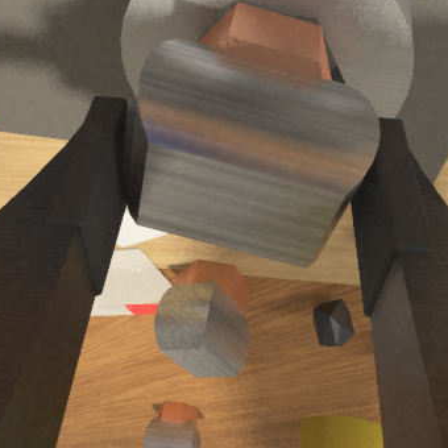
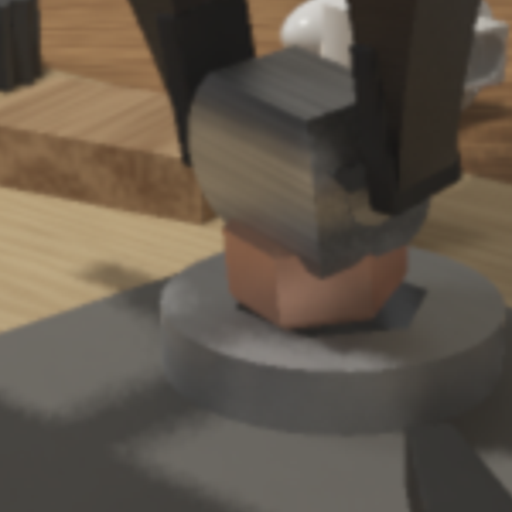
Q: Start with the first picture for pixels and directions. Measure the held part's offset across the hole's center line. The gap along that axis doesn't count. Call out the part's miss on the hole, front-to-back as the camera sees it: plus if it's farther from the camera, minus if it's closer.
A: -3.2 mm
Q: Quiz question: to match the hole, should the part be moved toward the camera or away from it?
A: Away from it
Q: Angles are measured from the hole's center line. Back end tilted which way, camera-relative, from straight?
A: Toward the camera.
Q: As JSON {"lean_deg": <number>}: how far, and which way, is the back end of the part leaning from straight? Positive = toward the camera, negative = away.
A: {"lean_deg": 8}
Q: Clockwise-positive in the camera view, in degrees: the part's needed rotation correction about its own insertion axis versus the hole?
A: -10°
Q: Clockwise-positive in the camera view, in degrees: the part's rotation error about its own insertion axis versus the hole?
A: 10°
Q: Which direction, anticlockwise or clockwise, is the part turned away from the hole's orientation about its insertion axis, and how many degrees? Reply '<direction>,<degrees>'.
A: clockwise,10
